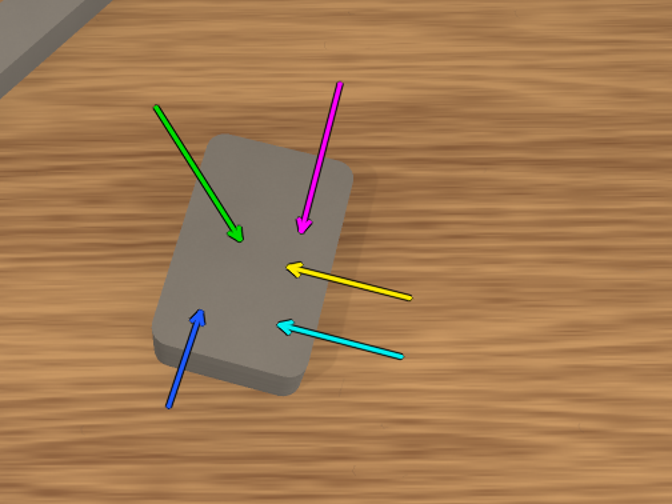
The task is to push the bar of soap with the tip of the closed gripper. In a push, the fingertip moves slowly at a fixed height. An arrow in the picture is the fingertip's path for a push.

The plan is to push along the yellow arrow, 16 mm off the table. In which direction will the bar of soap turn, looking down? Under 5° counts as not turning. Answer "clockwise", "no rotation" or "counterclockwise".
no rotation
